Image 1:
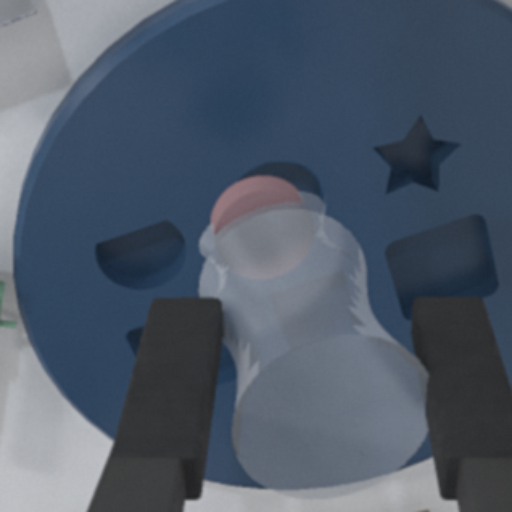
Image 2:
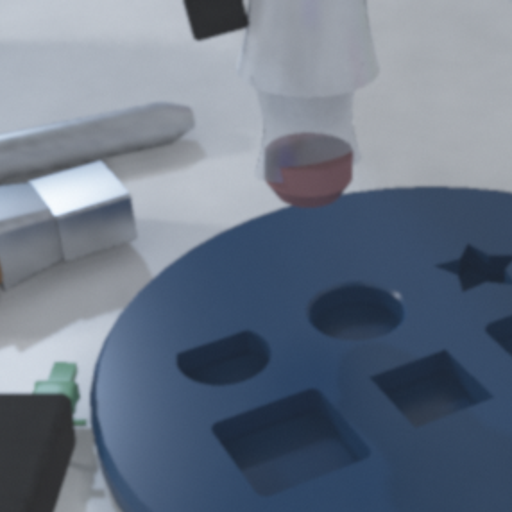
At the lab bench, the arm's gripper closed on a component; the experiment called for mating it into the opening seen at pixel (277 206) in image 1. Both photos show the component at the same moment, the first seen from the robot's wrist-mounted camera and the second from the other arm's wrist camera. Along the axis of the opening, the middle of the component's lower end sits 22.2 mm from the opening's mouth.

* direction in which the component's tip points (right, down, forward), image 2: [-0.01, 0.80, 0.59]

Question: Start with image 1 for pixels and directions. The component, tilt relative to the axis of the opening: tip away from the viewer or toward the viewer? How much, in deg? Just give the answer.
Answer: away, 2 degrees
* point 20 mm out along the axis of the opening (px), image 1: [292, 257]
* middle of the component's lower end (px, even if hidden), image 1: [256, 212]
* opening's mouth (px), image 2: [356, 310]
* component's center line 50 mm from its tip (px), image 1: [316, 371]

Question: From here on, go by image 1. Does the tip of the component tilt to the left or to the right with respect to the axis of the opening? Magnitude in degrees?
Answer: left, 3 degrees
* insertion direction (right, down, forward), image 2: [0.03, 0.77, 0.64]
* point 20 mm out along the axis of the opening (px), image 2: [354, 227]

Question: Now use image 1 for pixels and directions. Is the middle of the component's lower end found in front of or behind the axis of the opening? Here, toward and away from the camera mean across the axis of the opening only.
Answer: in front

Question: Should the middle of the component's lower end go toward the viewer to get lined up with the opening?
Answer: no
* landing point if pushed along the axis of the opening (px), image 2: [313, 283]
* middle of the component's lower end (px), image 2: [308, 192]
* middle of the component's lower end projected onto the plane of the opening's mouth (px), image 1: [243, 157]
